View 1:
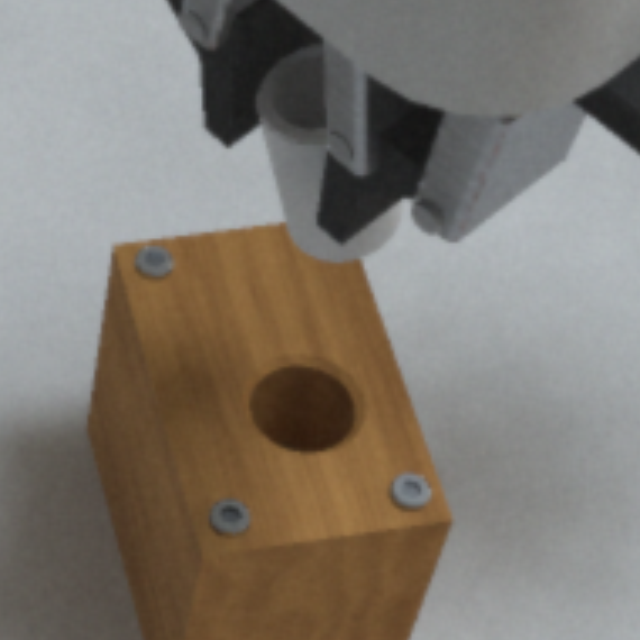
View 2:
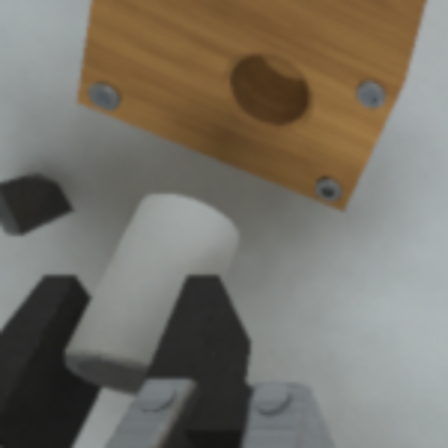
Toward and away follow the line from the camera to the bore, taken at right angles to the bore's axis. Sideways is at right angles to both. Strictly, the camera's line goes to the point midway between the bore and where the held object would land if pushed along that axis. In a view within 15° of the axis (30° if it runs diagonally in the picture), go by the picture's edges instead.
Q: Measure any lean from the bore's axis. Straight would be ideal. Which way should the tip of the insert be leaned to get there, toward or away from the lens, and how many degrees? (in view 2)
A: Away from the lens, 17°

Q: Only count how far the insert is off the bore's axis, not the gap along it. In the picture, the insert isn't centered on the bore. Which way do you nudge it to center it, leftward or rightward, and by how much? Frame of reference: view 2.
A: Rightward, 1.2 mm

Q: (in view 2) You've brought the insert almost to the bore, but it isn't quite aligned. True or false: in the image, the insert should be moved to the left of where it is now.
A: False

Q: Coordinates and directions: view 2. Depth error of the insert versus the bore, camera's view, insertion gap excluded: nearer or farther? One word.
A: farther

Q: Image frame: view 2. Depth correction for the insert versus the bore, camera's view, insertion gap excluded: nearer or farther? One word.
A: nearer
